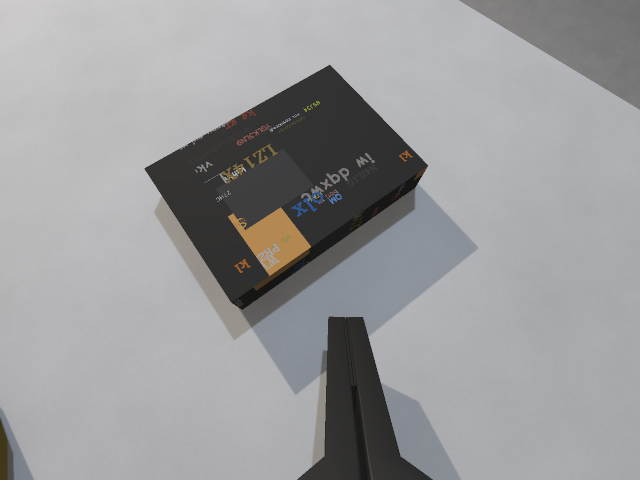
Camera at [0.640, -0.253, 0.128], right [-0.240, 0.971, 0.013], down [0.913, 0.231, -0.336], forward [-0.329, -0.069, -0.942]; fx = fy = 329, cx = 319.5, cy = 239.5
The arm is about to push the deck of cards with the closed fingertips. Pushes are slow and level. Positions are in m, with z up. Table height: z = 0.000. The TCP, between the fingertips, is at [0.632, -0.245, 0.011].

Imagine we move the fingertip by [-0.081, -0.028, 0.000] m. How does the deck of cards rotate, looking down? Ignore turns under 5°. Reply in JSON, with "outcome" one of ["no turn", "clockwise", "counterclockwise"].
{"outcome": "counterclockwise"}
